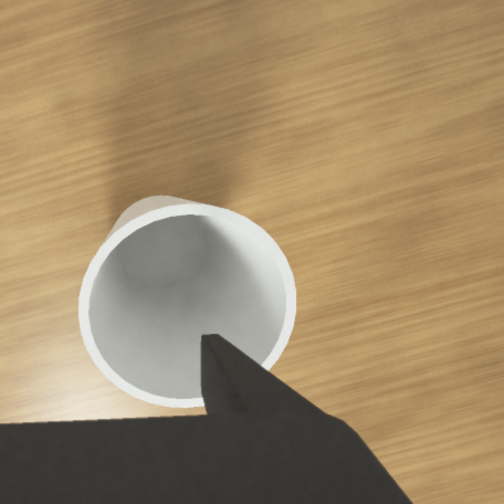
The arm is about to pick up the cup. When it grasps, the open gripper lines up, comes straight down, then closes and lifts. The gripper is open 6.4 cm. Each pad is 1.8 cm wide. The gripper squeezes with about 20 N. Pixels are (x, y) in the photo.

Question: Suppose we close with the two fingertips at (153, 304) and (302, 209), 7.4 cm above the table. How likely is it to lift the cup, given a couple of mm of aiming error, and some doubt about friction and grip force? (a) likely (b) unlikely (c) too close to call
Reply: a
